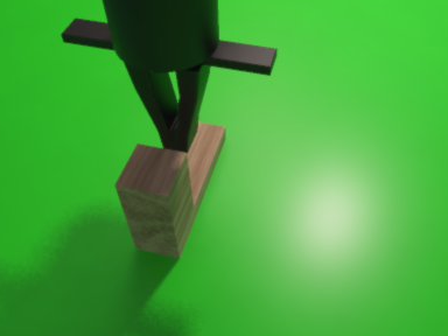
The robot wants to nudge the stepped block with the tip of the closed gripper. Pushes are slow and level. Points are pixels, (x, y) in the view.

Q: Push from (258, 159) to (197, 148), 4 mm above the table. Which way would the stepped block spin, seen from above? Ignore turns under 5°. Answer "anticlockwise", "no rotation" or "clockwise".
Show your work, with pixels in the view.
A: In the view, it goes mostly left.
The center of mass is at (171, 189). Projected to the push's height, it's at (174, 208).
The push's line passes above the center of mass.
Pushing left, above the center of mass, turns it counterclockwise.
Answer: anticlockwise
